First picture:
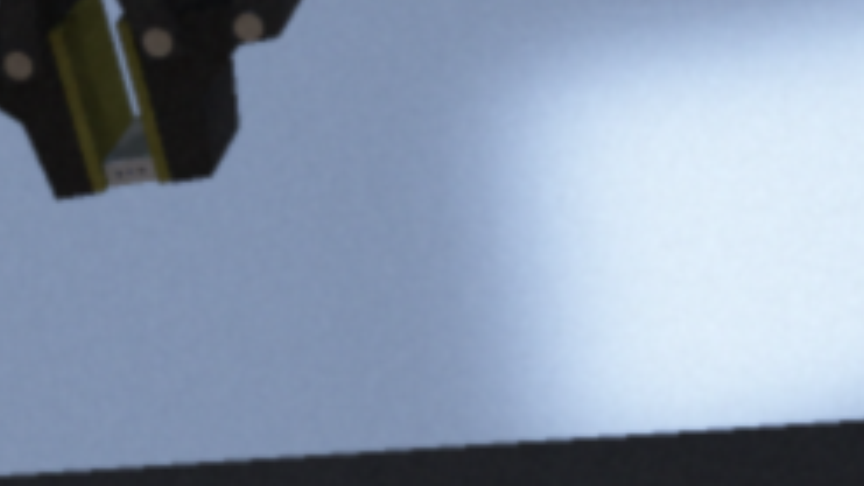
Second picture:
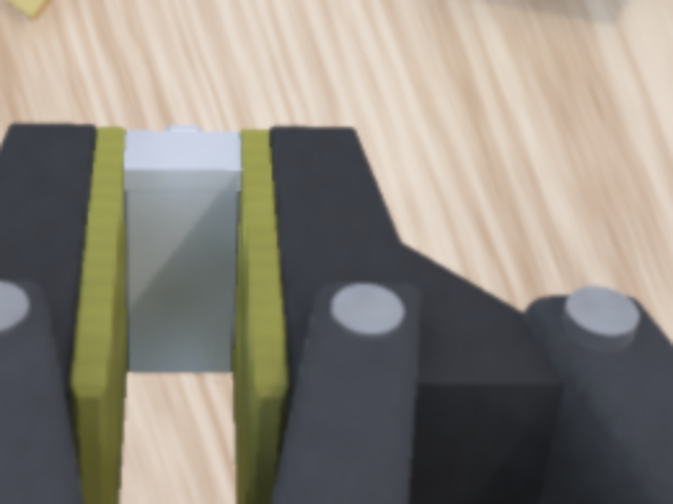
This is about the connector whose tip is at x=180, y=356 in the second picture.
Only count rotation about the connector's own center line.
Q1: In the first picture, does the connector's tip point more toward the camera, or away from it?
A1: Toward
